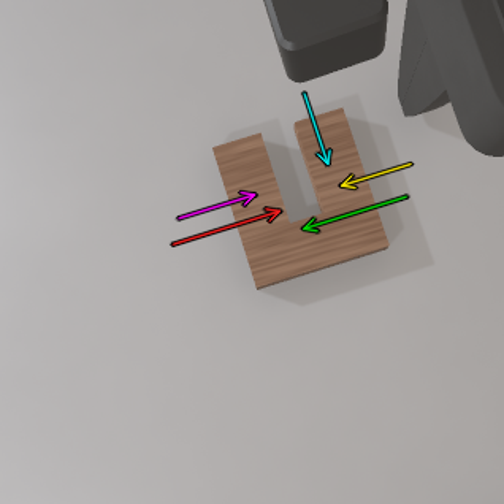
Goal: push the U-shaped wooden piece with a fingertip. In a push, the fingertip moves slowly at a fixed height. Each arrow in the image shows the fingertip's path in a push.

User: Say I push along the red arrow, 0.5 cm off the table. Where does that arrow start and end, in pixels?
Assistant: From (172, 244) to (279, 211)

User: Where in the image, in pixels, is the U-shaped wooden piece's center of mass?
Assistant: (301, 203)

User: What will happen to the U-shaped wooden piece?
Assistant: It slides along with almost no turn.
